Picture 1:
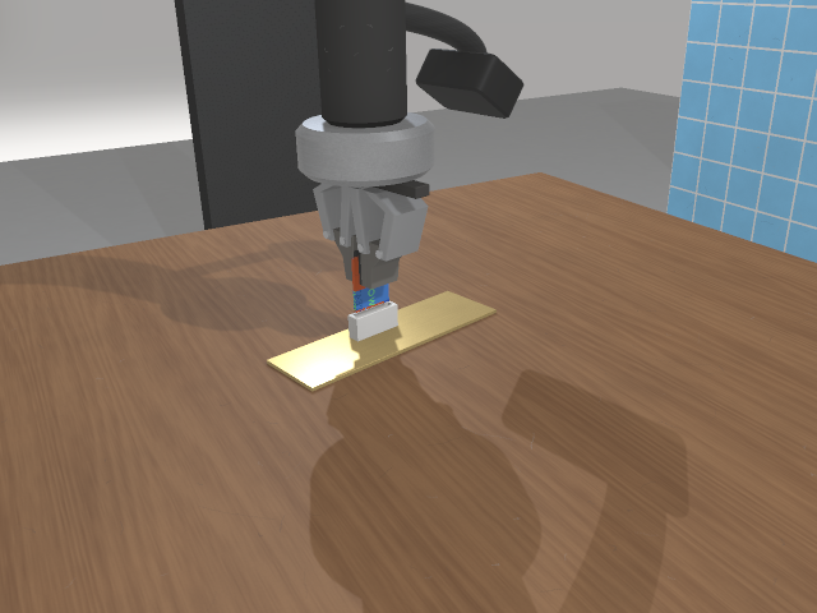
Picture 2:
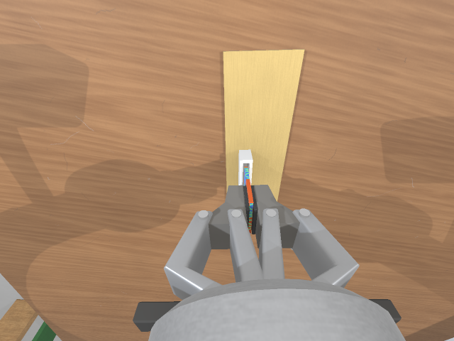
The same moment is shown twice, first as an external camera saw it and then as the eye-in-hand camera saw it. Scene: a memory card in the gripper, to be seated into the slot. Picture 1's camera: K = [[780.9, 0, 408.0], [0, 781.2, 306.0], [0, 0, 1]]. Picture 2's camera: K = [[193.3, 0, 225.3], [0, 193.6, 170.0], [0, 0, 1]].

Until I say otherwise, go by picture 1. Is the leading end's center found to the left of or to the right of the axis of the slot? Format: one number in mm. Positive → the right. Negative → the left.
-1
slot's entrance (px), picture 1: (373, 309)
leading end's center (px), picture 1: (371, 306)
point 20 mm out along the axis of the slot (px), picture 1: (371, 276)
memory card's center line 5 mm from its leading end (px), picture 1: (371, 298)
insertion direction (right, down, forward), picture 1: [0.02, 0.91, 0.40]
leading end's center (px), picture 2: (245, 181)
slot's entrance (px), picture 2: (245, 179)
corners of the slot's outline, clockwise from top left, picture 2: (243, 163), (249, 163), (248, 194), (242, 194)
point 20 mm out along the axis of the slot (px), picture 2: (248, 200)
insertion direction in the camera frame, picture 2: [0.00, -0.58, 0.82]
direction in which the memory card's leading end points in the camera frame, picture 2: [0.00, -0.57, 0.82]
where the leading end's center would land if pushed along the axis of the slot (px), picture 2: (245, 180)
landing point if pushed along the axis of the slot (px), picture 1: (372, 309)

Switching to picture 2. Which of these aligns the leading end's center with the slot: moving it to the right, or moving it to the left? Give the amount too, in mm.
0 mm
